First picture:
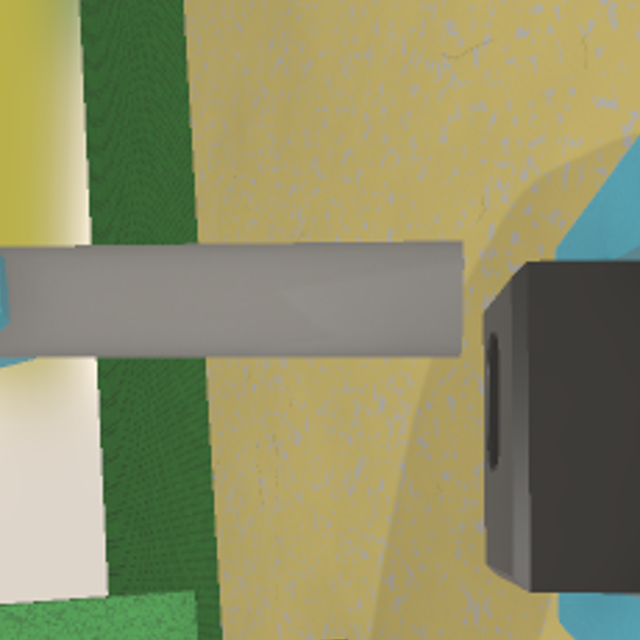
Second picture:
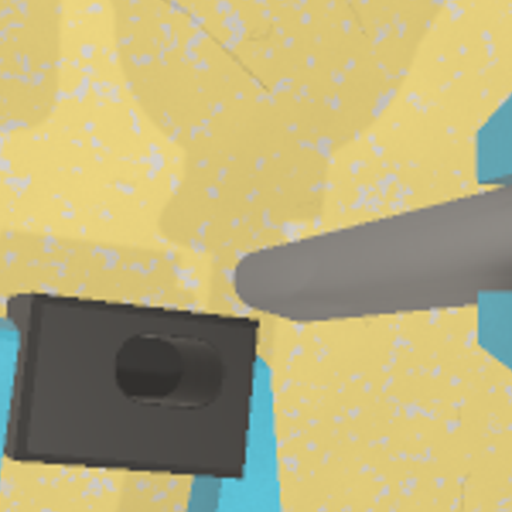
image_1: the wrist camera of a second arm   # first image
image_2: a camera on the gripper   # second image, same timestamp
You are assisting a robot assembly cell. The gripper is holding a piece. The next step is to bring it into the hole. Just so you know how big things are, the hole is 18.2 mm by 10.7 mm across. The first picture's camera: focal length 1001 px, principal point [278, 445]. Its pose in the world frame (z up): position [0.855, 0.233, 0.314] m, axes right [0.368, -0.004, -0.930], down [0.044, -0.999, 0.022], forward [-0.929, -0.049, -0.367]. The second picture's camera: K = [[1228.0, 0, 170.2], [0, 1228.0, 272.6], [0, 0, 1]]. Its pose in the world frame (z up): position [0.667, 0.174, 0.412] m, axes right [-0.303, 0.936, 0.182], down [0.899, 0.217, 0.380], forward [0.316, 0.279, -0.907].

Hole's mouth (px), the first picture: [492, 401]
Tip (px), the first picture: [461, 299]
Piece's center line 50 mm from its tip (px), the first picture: [129, 301]
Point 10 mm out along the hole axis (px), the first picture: [416, 401]
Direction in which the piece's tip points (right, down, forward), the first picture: [0.99, 0.01, -0.11]
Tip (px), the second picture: [281, 286]
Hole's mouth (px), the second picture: [170, 370]
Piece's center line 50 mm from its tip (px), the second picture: [440, 258]
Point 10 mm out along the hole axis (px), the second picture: [190, 373]
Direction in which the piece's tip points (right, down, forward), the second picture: [-0.31, 0.08, 0.95]
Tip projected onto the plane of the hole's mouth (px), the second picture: [276, 287]
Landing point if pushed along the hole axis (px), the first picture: [476, 299]
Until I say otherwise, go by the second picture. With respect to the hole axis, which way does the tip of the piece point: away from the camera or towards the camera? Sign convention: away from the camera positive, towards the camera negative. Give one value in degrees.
-1
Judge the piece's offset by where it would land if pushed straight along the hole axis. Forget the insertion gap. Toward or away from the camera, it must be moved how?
Toward the camera
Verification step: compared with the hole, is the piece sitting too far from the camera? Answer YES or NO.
YES
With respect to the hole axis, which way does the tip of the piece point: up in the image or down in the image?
Down
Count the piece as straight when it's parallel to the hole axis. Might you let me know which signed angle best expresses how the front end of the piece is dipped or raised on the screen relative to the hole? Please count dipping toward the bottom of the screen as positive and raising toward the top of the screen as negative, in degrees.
+2°
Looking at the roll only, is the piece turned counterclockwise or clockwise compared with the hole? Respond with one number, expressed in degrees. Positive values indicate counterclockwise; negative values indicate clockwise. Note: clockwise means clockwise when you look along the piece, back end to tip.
-10
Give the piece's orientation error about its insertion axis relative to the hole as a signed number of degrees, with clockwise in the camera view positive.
10°
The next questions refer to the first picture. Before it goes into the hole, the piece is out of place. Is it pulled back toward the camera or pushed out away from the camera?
Pushed out
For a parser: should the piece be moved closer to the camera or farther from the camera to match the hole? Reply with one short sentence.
It should be moved closer to the camera.
